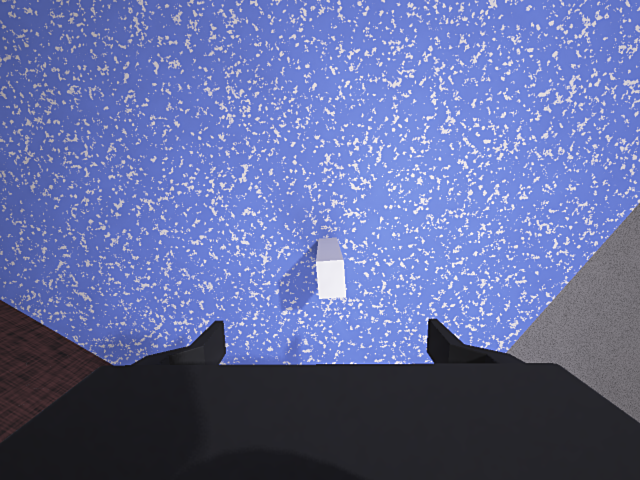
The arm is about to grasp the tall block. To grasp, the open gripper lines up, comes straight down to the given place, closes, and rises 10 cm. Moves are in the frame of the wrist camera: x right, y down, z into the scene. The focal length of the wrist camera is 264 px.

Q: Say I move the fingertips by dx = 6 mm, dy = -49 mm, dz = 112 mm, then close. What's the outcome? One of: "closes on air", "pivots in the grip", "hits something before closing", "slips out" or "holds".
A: closes on air

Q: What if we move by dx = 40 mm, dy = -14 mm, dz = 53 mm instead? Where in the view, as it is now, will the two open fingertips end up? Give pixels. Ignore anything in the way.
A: (306, 290) and (452, 288)

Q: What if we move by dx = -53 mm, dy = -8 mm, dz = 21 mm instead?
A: (149, 310) and (323, 308)

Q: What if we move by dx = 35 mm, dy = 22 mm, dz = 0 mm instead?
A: (292, 380) and (496, 379)

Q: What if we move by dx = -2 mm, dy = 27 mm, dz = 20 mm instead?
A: (233, 370) and (410, 369)

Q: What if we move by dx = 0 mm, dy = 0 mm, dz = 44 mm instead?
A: (248, 313) and (401, 312)

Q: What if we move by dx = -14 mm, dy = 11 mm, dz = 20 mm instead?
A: (212, 343) and (389, 342)

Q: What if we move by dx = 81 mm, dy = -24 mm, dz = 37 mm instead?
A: (367, 280) and (527, 278)

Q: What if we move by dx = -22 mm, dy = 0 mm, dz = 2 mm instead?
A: (184, 335) and (383, 334)
